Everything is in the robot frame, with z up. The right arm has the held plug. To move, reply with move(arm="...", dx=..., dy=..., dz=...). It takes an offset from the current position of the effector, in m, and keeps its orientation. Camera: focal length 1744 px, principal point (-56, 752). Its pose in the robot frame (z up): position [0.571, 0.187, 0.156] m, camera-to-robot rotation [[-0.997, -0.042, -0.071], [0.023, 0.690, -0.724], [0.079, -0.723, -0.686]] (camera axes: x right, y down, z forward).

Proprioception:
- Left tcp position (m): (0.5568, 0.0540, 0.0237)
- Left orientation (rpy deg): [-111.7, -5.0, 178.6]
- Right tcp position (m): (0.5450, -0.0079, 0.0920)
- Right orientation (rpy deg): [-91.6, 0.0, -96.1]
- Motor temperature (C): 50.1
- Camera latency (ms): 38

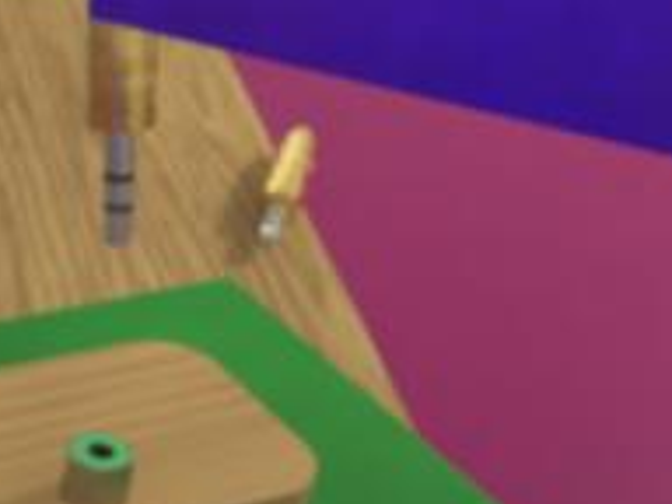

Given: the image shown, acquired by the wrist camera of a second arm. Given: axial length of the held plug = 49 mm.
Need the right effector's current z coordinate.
0.0920 m

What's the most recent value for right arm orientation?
[-91.6, 0.0, -96.1]

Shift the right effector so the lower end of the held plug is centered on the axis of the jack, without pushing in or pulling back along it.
move(arm="right", dx=-0.0021, dy=0.0000, dz=0.0000)
